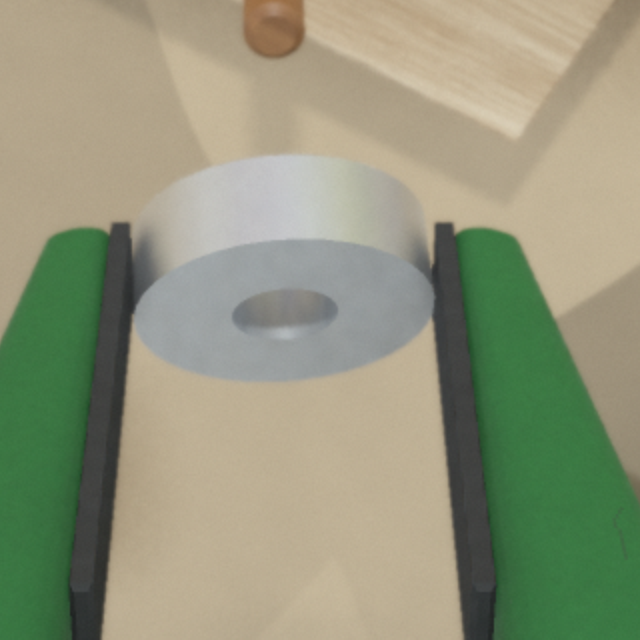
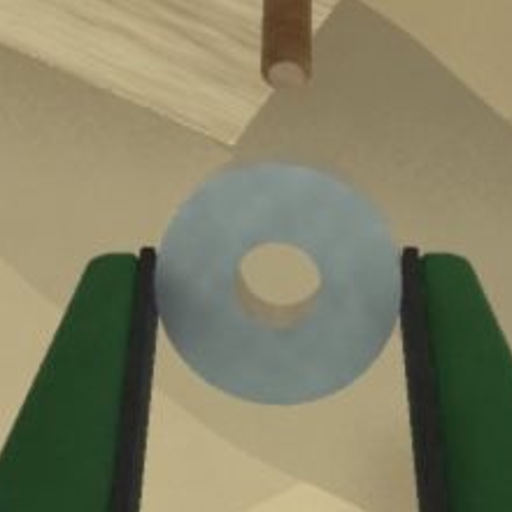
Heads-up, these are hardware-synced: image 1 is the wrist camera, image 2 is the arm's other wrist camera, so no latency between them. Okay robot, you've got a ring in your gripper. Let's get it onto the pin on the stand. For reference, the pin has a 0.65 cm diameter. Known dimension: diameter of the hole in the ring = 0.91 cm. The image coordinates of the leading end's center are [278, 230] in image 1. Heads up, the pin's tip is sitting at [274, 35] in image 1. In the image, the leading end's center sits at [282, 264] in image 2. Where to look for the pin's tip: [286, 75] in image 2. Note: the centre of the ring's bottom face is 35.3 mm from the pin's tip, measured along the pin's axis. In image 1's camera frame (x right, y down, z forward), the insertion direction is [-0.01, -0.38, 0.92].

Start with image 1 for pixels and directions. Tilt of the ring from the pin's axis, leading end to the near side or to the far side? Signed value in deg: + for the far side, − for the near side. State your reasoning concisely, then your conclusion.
Leading end at [278, 230]
10 mm back along its center line: [286, 333]
If it were straight, that would be at [279, 294]
The difference has a component of 48.1 px to the far side
At about 10.06 px/mm, that's 48.1 / 10.06 = 4.8 mm
Its rear end leans asin(4.8 / 10) = 29° that way, so its leading end points to the near side
Answer: -29

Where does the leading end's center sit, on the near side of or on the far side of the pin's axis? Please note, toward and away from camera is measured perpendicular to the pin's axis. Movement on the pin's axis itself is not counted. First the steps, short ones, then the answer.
Image 1: leading end at [278, 230], pin at [274, 35]
Image 2: leading end at [282, 264], pin at [286, 75]
Let g be the gap along the axis, d the offset away from image 1's camera, and s the offset to the right in image 1
s ≈ 0.0 mm
In image 1 it looks 17.1 mm out along the axis: 0.45 g + 0.9 d = 17.1
In image 2 it looks 20.5 mm out along the axis: 0.61 g - 0.79 d + 0.02 s = 20.5
Solving: g = 35.3 mm, d = 1.3 mm
Answer: Far side

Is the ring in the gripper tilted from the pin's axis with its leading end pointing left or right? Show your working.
Leading end at [278, 230]
10 mm back along its center line: [286, 333]
If it were straight, that would be at [279, 294]
The difference has a component of 5.7 px right
At about 11.89 px/mm, that's 5.7 / 11.89 = 0.5 mm
Its rear end leans asin(0.5 / 10) = 3° that way, so its leading end points left
Answer: Left
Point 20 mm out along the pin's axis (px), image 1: [276, 130]
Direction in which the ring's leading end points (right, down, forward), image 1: [-0.07, -0.77, 0.63]
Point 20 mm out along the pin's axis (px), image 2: [284, 180]
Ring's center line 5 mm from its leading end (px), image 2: [279, 277]
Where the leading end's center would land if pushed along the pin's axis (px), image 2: [285, 66]
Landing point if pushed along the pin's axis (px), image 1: [274, 48]
